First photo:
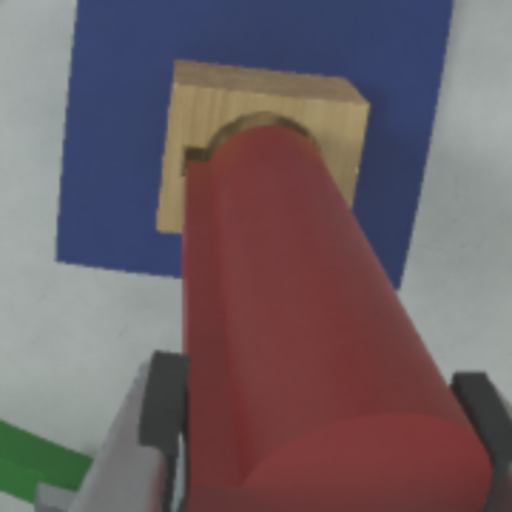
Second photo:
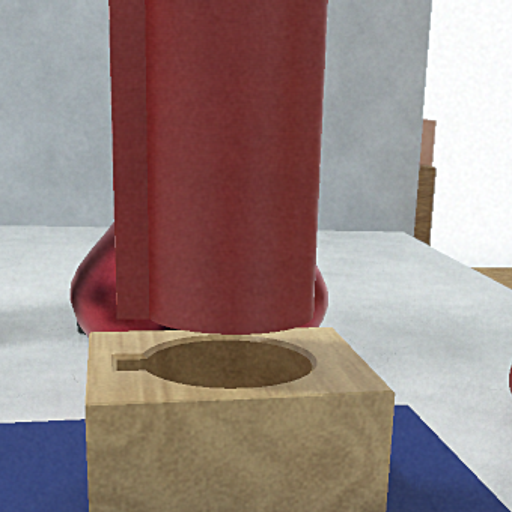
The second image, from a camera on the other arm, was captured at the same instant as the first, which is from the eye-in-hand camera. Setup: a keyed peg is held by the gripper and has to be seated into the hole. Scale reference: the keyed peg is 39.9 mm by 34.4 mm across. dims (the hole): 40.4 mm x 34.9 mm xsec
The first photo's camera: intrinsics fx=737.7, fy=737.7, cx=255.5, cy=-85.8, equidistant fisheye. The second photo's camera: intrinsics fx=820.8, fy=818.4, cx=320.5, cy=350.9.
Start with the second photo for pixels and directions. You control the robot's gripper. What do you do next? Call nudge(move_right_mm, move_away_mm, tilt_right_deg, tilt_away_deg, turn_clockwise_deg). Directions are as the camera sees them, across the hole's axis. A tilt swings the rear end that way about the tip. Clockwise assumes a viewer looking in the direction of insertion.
nudge(0.0, 0.0, 0, 0, 0)
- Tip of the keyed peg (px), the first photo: [266, 183]
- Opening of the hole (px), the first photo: [262, 170]
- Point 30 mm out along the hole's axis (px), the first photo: [273, 210]
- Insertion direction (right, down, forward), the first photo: [-0.09, -0.01, 1.00]
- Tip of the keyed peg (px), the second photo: [230, 311]
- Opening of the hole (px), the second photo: [229, 358]
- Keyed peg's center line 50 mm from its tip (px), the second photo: [234, 55]
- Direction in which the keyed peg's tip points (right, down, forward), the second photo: [-0.05, 0.96, 0.29]
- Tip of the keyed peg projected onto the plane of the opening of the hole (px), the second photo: [229, 358]
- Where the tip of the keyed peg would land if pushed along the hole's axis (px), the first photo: [262, 170]
